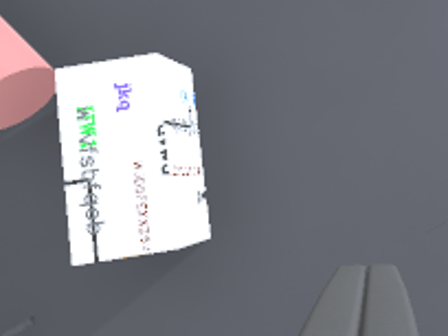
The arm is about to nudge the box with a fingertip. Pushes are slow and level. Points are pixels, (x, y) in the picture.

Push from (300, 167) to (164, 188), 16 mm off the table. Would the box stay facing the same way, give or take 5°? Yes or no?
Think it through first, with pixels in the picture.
In the picture, it goes mostly left.
The center of mass is at (137, 158).
The push's line passes below the center of mass.
Pushing left, below the center of mass, turns it clockwise.
Answer: No
